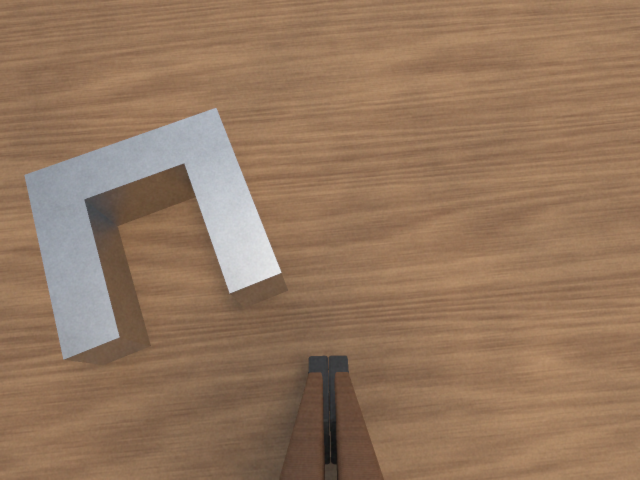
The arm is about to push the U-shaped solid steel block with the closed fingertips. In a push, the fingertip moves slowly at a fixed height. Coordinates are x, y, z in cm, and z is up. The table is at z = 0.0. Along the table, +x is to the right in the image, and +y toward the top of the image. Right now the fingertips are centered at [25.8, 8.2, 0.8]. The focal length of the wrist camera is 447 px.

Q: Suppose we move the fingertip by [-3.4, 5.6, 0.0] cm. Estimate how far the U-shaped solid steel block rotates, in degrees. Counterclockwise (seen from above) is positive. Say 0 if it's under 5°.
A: 21

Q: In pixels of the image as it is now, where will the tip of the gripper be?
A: [244, 230]

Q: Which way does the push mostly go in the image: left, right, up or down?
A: up

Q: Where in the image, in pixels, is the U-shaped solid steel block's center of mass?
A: [156, 222]
